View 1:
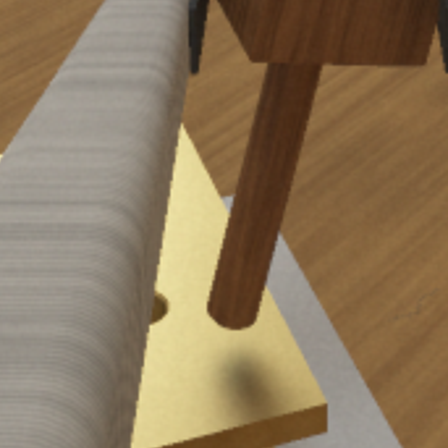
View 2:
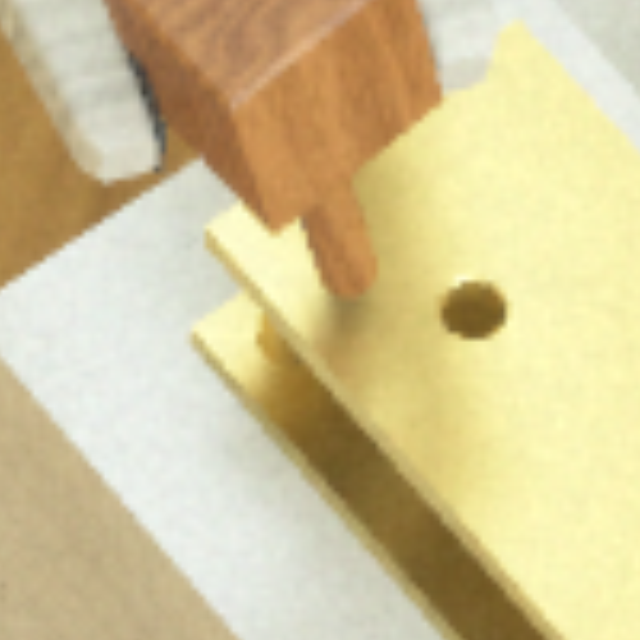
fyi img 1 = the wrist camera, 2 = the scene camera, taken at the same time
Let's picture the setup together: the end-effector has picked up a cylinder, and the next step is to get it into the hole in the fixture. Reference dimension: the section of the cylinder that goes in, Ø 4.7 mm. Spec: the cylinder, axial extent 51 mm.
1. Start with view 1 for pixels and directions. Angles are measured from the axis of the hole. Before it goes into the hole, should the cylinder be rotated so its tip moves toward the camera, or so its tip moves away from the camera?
It should be rotated so its tip moves toward the camera.
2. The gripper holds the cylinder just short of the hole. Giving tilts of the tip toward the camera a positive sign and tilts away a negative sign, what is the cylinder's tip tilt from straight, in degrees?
-2°
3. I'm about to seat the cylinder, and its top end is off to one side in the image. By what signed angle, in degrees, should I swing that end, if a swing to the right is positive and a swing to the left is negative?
-14°
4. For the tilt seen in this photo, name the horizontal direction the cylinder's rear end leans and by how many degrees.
Right, 14°
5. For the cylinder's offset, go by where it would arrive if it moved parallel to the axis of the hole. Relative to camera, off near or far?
Near
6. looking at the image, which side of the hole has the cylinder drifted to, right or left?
right
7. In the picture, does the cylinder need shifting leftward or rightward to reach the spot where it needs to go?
It needs shifting leftward.
